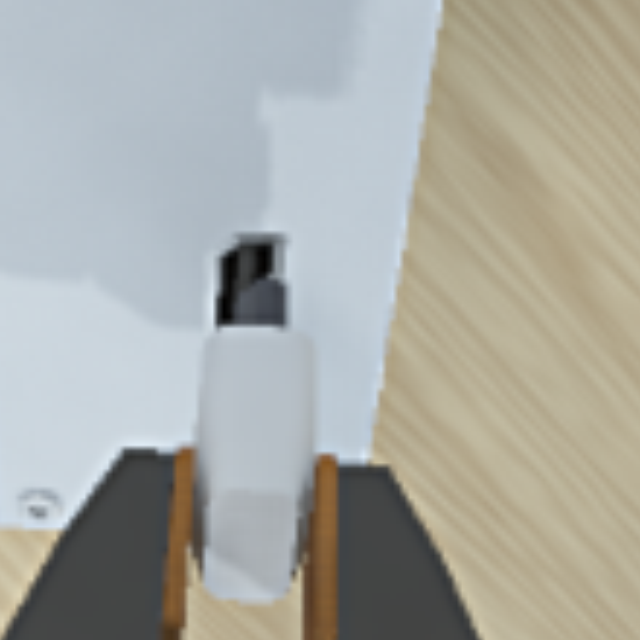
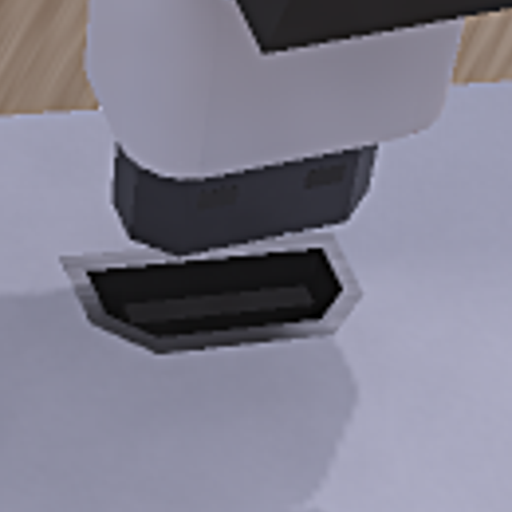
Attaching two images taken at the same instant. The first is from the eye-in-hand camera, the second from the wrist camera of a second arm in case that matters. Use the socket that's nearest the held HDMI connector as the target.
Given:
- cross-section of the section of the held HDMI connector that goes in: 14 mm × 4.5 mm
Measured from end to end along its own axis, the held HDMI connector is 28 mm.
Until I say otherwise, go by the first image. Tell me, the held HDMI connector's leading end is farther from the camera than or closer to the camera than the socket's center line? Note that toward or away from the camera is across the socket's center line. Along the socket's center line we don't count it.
Farther
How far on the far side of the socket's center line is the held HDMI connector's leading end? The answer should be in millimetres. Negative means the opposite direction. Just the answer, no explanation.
+1
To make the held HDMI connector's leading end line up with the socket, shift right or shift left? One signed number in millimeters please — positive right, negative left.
-2
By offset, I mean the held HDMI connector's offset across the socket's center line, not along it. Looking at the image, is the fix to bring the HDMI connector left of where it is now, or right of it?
The fix is to bring it left.
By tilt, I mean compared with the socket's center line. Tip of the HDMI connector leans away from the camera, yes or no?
Yes
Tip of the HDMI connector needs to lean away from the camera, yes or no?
No
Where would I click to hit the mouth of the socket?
[243, 295]
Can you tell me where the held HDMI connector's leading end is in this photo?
[258, 337]
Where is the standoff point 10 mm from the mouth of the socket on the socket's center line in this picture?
[239, 374]
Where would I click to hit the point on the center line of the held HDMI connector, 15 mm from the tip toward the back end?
[254, 444]
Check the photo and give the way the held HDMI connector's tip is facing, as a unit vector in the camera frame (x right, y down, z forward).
[0.06, -0.69, 0.72]
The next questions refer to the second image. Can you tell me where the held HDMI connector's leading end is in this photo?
[247, 211]
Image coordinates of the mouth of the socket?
[223, 294]
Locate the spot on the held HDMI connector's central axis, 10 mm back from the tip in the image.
[268, 73]
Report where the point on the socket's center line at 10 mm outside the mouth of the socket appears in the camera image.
[268, 159]
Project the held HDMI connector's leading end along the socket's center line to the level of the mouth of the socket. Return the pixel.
[227, 270]
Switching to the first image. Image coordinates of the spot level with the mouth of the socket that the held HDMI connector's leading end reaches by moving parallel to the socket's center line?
[259, 303]
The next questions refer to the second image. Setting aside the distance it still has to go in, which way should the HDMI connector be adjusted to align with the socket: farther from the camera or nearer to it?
Nearer
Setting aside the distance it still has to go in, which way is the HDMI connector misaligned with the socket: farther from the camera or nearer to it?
Farther
